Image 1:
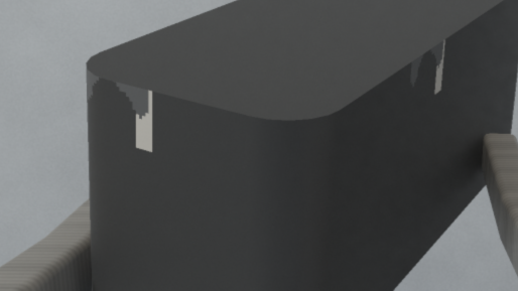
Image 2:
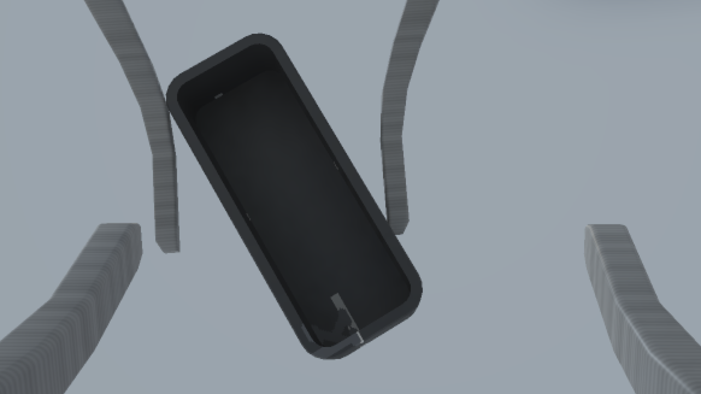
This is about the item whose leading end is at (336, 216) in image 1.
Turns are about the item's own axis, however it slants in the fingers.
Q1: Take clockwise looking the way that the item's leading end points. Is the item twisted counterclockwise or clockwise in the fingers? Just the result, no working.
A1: clockwise

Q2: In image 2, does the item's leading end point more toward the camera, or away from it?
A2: toward

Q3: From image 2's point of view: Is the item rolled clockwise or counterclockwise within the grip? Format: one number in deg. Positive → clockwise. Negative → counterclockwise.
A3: -26
